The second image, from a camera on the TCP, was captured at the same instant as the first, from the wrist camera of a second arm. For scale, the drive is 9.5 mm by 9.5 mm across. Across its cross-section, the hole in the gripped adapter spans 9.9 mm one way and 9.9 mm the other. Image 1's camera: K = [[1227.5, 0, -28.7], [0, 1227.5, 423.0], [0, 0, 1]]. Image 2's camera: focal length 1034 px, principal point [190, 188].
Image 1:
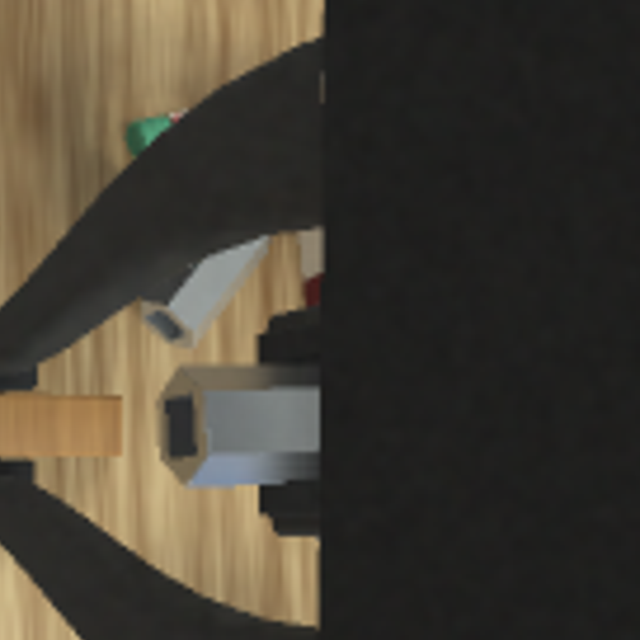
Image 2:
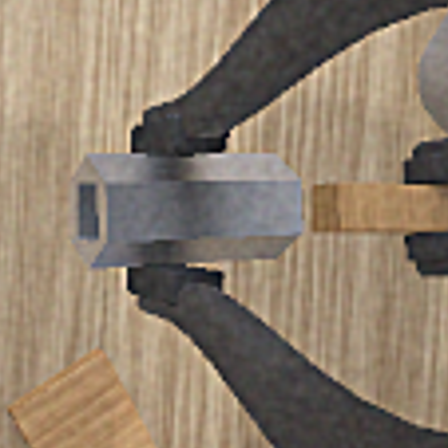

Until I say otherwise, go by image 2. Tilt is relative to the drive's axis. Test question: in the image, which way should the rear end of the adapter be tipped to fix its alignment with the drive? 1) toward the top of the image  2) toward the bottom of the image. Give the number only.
1

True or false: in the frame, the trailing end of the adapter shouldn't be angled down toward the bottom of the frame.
True
